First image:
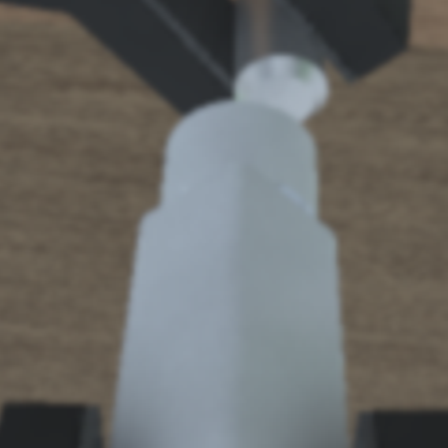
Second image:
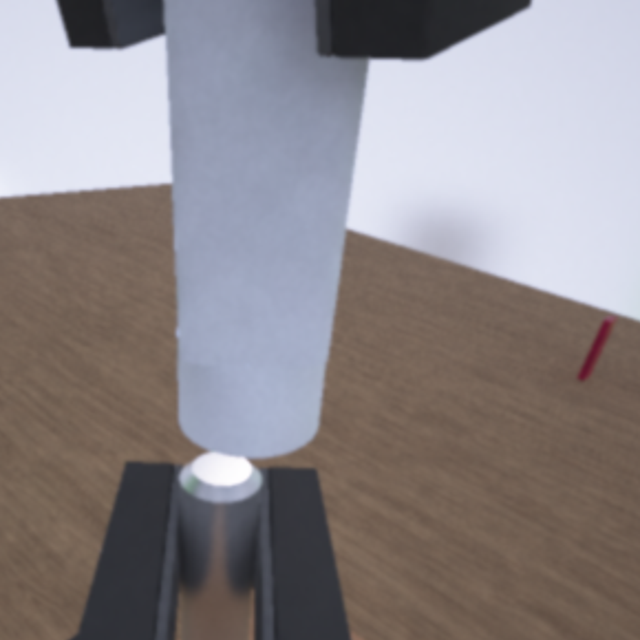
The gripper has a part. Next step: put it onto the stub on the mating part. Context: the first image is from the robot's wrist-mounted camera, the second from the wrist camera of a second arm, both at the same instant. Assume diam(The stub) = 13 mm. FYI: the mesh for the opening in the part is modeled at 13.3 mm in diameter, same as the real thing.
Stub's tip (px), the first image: (281, 101)
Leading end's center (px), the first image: (241, 157)
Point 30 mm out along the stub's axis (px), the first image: (284, 272)
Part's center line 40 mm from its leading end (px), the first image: (231, 411)
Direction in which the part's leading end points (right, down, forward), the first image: [0.04, -0.80, 0.60]
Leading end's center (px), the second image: (248, 419)
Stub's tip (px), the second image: (221, 467)
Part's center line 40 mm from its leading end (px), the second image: (262, 105)
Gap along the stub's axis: 11.2 mm
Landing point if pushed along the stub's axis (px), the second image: (244, 483)
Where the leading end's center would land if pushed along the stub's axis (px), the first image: (241, 98)
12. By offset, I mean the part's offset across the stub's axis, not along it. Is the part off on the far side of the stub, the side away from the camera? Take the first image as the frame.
No
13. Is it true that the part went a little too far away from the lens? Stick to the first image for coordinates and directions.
No
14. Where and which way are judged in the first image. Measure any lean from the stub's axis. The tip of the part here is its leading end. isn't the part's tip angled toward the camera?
no
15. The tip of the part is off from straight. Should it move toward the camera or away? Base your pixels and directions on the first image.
toward
